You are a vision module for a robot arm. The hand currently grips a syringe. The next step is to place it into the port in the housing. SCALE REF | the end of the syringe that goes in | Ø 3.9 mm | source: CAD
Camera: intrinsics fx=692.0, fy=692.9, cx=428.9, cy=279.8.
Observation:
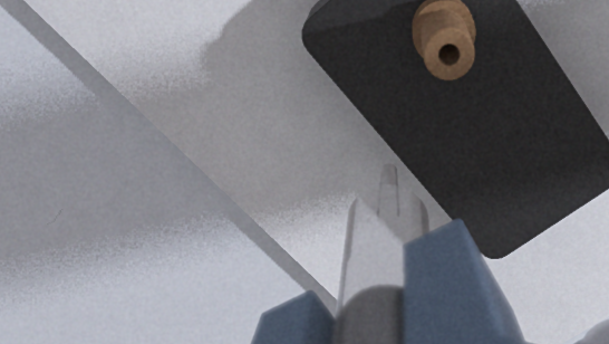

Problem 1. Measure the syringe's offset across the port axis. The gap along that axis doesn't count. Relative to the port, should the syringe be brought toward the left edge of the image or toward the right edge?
It should be brought toward the right edge.

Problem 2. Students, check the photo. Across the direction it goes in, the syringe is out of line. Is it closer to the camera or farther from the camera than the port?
Farther
